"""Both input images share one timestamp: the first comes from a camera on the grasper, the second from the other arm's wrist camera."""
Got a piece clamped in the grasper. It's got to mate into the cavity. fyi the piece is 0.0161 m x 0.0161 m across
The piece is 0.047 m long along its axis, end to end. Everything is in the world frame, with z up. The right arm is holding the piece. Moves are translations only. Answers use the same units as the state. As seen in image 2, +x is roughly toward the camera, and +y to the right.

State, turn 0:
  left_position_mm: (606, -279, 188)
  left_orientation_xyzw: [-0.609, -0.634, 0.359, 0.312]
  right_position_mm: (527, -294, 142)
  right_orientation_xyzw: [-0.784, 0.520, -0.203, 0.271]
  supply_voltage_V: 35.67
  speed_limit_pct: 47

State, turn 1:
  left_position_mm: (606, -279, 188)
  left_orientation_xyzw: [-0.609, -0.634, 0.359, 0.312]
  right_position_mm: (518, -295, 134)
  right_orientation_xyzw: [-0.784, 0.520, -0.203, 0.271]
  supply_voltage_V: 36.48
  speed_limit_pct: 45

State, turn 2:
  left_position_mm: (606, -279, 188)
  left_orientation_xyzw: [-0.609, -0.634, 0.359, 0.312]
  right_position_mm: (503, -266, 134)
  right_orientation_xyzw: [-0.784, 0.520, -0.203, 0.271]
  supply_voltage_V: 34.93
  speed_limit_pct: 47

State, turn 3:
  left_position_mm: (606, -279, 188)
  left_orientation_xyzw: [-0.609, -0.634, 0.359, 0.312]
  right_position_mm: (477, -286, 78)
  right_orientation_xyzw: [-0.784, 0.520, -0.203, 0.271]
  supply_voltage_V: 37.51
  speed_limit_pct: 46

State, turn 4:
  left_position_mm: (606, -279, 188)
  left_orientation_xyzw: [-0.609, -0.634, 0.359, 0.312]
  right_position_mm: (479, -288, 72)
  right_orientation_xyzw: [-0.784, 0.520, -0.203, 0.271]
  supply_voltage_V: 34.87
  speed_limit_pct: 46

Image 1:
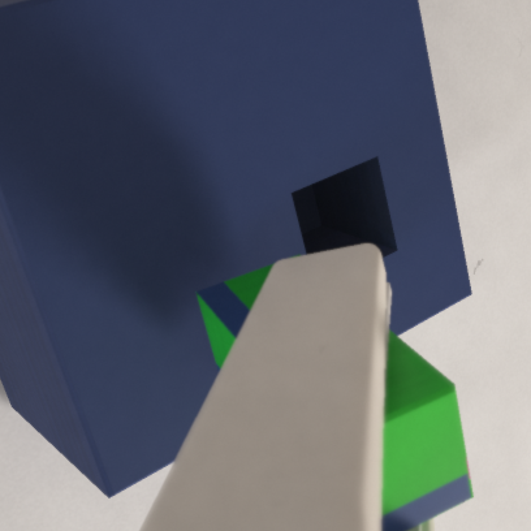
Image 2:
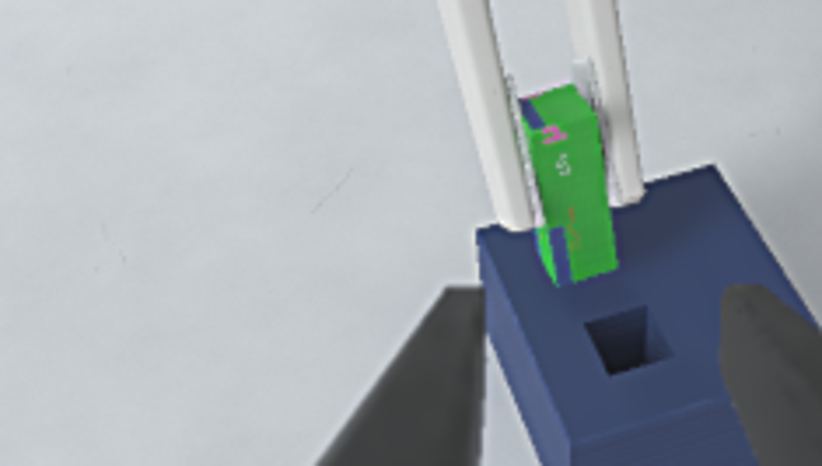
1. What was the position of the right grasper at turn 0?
(527, -294, 142)
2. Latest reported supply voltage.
34.87 V
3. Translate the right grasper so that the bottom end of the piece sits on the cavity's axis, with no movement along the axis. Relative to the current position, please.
(19, 13, 0)
